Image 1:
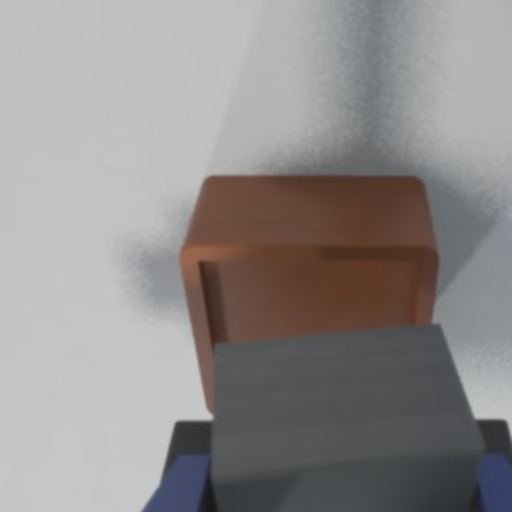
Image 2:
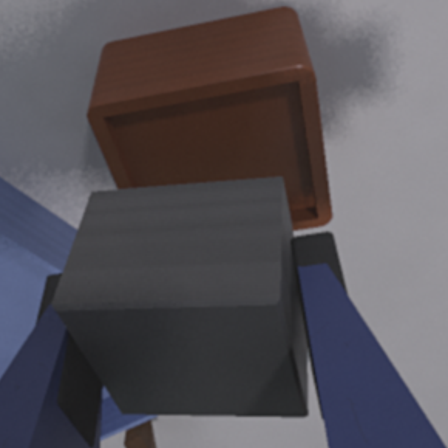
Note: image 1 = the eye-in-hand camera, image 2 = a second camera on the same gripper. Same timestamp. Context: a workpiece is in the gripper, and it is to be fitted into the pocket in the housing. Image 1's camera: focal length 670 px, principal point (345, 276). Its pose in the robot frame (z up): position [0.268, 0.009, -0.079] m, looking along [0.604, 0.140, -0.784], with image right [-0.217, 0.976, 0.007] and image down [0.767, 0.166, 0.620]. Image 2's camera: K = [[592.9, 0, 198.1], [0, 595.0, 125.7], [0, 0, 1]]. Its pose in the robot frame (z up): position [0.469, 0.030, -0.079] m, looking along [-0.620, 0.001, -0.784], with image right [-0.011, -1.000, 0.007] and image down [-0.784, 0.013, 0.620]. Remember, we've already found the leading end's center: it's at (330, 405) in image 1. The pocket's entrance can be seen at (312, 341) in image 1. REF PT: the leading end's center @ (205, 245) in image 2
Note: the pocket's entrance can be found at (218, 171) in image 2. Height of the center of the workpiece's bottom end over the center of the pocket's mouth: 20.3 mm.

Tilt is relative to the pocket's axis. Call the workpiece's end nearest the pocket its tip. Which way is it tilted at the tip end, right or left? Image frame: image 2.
right
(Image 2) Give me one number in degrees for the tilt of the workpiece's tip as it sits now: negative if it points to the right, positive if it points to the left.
-7°
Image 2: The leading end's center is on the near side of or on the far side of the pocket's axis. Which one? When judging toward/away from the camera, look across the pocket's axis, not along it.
Far side
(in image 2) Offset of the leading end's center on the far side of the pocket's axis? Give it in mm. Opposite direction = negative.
3.1
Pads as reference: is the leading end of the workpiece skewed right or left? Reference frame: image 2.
Right
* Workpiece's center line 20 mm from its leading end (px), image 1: (343, 494)
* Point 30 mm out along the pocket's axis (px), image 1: (306, 454)
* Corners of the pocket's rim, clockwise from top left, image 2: (102, 117), (298, 80), (318, 218), (154, 244)
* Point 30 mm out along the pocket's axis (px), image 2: (223, 271)
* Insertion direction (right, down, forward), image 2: [-0.01, -0.62, 0.78]
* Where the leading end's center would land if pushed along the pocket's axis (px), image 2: (203, 181)
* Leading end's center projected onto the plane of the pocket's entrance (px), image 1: (331, 333)
